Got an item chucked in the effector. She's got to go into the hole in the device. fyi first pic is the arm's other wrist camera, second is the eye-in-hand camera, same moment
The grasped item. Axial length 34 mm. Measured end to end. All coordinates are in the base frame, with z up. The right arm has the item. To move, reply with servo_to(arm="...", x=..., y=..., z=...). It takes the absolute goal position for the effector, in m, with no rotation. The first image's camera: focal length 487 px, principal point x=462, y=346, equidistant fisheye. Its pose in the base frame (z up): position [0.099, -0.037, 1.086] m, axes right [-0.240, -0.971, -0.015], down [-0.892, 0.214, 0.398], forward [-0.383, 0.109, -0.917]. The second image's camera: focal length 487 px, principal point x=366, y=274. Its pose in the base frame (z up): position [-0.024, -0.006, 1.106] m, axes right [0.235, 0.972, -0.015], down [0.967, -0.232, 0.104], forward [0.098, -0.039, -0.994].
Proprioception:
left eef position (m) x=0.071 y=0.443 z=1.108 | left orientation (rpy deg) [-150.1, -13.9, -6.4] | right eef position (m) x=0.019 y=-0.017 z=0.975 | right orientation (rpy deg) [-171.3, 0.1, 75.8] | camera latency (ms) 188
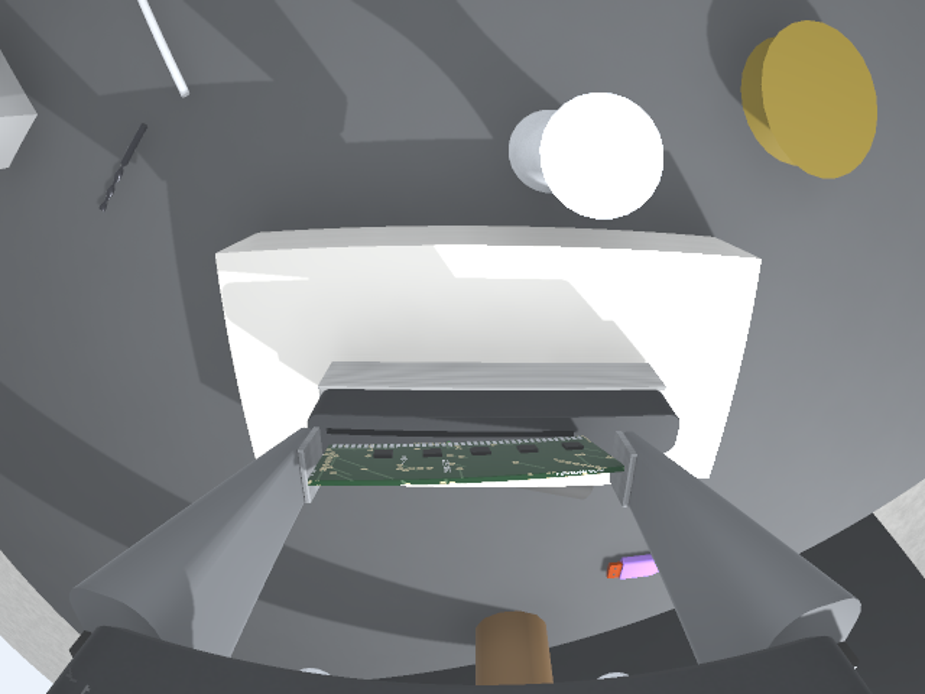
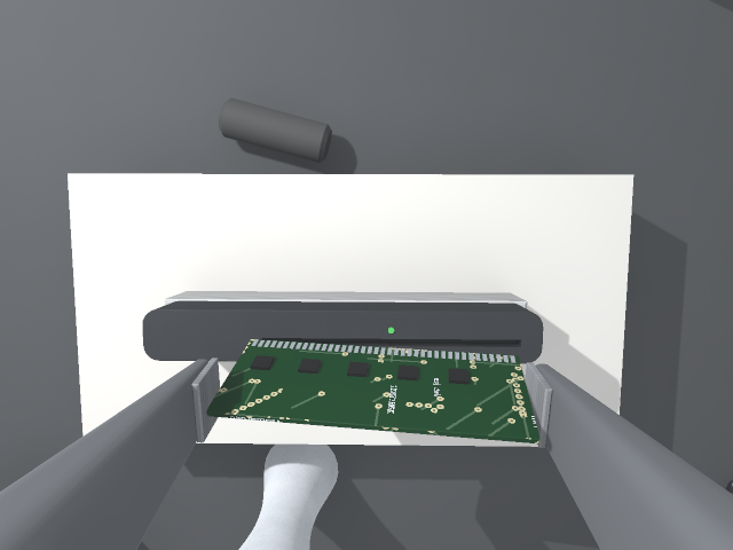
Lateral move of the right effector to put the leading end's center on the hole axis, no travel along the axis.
servo_to(arm="right", x=0.019, y=-0.013, z=0.975)
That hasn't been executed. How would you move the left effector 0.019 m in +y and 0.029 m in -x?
servo_to(arm="left", x=0.042, y=0.462, z=1.108)
